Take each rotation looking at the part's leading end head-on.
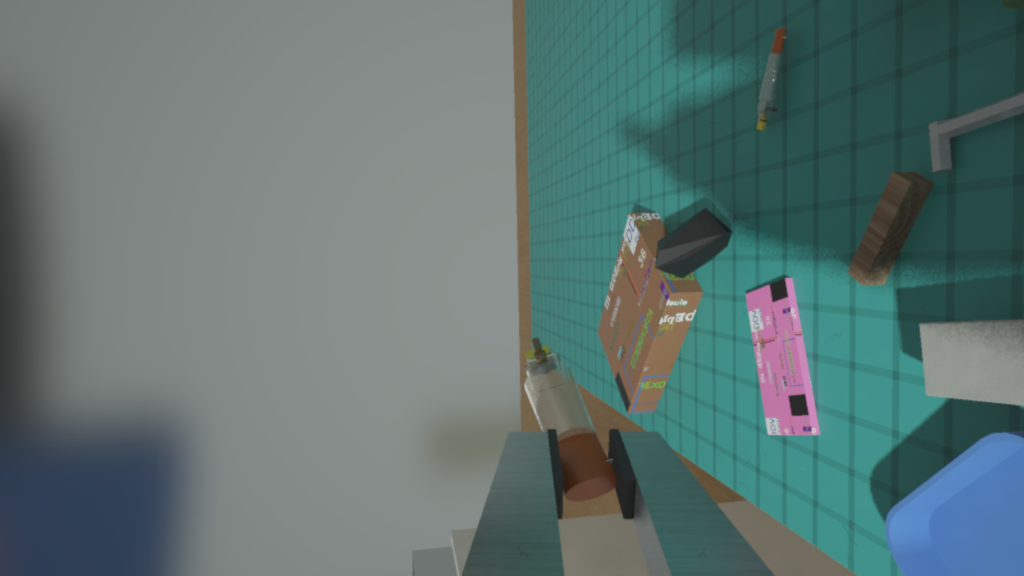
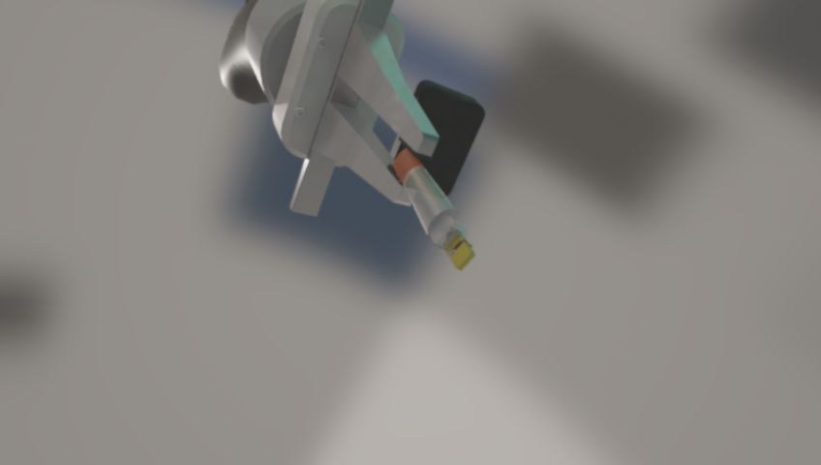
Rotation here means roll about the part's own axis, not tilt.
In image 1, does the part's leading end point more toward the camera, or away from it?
Away
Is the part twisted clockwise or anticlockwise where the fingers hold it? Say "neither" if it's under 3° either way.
Clockwise
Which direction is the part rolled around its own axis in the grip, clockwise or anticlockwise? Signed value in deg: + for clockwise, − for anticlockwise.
16
